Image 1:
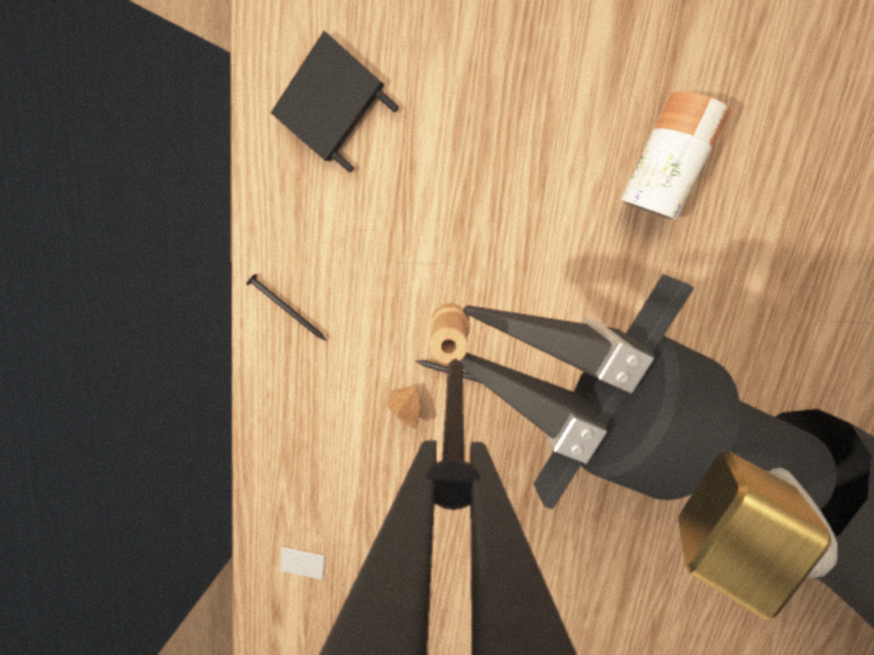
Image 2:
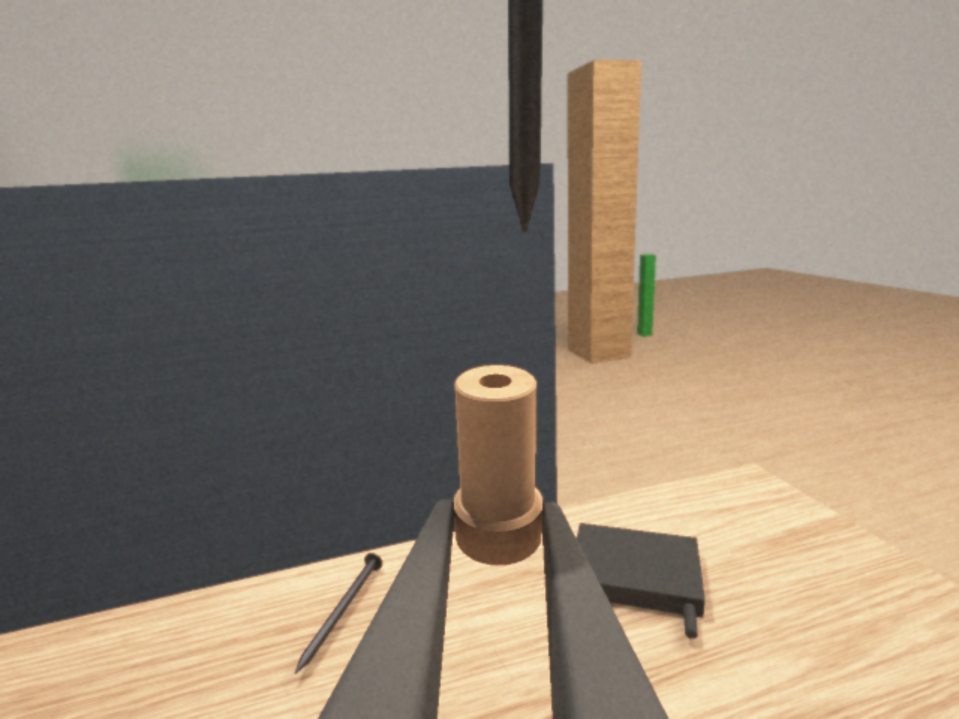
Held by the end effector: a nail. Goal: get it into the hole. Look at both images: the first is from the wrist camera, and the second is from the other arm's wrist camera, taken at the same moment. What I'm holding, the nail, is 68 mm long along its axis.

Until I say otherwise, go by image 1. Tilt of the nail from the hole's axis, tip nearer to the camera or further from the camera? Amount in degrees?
0°
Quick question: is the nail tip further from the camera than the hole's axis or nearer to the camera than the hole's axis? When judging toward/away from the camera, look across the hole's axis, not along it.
nearer
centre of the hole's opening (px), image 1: [448, 346]
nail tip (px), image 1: [455, 359]
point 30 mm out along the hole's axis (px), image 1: [446, 376]
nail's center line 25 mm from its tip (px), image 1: [454, 390]
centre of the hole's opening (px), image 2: [495, 380]
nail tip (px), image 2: [524, 231]
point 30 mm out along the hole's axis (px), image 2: [491, 201]
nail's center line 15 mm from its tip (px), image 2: [524, 125]
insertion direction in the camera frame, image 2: [0.03, 0.92, 0.39]
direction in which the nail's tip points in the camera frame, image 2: [0.03, 0.92, 0.39]
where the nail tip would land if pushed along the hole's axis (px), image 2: [524, 381]
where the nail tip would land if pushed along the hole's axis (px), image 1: [455, 335]
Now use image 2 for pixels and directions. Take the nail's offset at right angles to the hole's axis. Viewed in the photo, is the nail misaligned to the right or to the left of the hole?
Right
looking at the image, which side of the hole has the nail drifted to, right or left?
right
